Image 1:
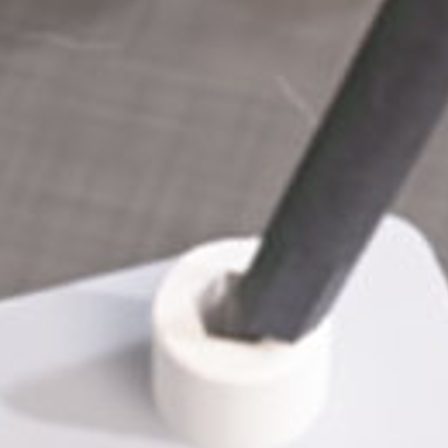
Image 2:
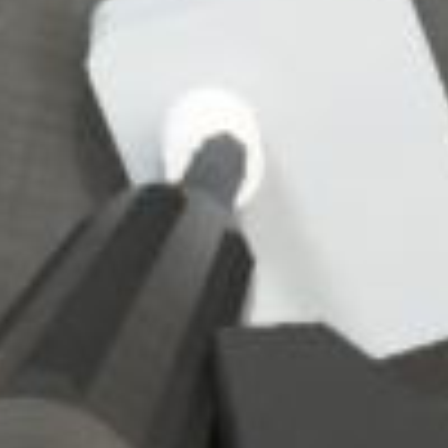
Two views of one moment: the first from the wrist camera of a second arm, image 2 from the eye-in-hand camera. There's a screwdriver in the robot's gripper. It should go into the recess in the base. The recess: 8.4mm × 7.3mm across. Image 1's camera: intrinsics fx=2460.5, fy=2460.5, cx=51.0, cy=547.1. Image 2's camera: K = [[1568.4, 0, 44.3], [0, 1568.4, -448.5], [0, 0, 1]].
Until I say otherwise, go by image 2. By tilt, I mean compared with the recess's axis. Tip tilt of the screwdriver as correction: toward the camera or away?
As correction, the tip should be tilted 20° toward the camera.
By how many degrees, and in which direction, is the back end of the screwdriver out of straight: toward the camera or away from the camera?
20°, toward the camera
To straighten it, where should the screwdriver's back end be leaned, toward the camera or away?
It should be leaned away from the camera.
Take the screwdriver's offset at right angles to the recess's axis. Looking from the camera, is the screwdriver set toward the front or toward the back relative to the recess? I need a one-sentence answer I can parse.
It is set toward the front.
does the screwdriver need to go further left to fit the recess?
yes
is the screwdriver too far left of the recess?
no
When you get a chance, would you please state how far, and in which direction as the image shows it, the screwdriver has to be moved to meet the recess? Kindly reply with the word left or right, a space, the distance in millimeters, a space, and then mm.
left 1.8 mm
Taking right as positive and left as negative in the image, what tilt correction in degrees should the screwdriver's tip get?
-6°
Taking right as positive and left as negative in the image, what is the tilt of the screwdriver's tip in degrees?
6°
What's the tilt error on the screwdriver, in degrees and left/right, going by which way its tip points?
6° right
